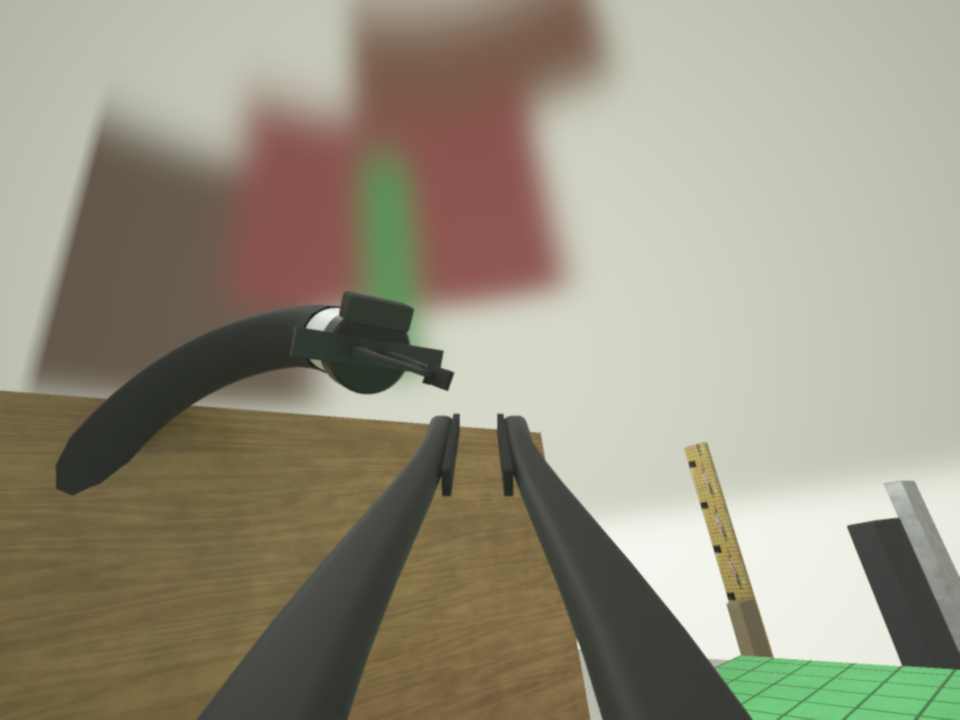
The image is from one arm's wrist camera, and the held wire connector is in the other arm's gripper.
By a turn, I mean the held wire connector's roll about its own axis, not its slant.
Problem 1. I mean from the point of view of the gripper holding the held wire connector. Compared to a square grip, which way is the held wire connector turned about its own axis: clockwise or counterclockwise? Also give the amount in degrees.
10 degrees counterclockwise
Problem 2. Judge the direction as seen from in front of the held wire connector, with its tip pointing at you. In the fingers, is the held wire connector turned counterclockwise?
no
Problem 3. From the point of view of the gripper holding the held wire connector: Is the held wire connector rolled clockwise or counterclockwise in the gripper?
counterclockwise
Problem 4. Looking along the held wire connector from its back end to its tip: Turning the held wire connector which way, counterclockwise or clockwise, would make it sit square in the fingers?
clockwise
